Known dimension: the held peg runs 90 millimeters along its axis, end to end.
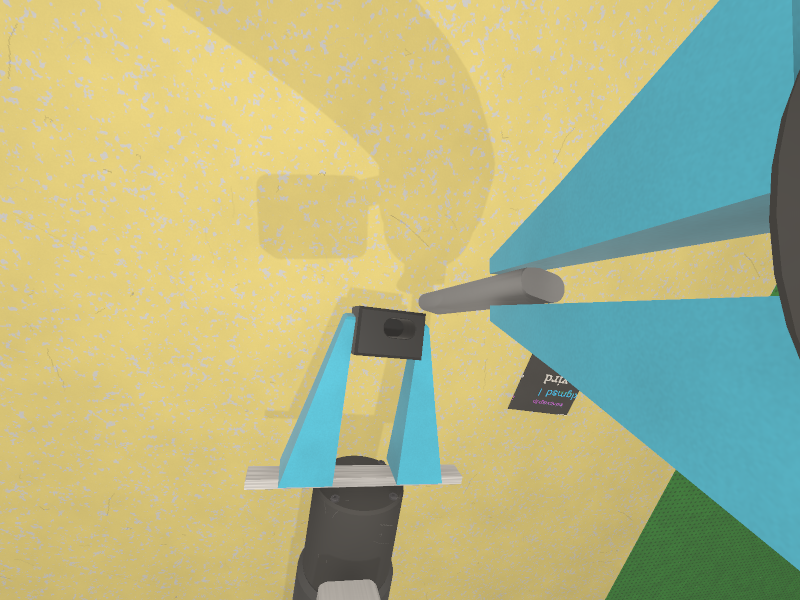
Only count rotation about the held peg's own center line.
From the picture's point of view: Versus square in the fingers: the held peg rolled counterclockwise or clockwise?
Clockwise
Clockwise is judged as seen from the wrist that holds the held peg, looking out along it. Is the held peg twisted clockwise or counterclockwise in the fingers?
Clockwise
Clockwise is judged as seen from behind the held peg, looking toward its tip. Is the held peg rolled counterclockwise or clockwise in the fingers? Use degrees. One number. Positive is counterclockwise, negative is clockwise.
-16
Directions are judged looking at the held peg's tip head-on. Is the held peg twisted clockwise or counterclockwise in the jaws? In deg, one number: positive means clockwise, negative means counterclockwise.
-16
